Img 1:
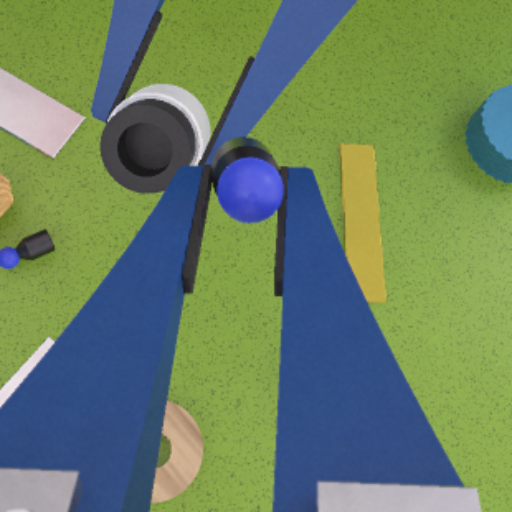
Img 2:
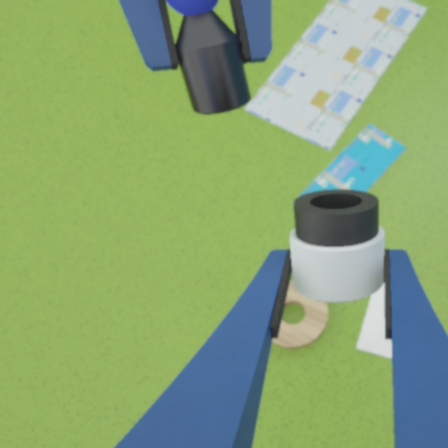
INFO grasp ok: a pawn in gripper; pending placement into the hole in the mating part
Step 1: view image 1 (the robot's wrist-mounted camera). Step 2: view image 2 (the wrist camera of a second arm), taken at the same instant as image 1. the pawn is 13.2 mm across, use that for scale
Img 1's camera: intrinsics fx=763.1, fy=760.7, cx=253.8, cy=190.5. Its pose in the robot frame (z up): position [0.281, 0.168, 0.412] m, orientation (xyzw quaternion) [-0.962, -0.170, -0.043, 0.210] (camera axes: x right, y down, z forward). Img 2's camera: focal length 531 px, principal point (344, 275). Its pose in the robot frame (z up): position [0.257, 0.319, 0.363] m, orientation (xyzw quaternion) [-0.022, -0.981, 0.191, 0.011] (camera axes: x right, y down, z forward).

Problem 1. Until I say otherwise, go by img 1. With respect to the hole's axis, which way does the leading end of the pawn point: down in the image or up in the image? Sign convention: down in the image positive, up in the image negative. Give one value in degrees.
5
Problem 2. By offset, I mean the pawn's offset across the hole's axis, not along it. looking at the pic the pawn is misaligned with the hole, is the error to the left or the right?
to the right
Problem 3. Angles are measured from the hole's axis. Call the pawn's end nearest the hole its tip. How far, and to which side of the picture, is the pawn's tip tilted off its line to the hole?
9° to the left
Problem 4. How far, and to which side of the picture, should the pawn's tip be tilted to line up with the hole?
9° to the right
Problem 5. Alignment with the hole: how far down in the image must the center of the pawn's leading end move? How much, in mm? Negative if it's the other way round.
3.4
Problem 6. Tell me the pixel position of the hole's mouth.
(144, 150)
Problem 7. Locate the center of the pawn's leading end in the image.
(243, 167)
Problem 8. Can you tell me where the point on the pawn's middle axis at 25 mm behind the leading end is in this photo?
(250, 191)
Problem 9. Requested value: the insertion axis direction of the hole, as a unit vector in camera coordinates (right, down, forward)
[0.10, -0.29, 0.95]
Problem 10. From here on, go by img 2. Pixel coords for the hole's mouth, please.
(336, 201)
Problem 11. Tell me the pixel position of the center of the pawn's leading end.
(222, 105)
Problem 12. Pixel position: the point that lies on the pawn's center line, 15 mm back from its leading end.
(203, 32)
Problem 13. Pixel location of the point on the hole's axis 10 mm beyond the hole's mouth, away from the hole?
(334, 163)
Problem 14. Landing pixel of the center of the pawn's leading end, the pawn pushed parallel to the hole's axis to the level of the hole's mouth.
(236, 219)
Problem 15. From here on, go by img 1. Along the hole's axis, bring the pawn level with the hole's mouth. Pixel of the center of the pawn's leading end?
(255, 139)
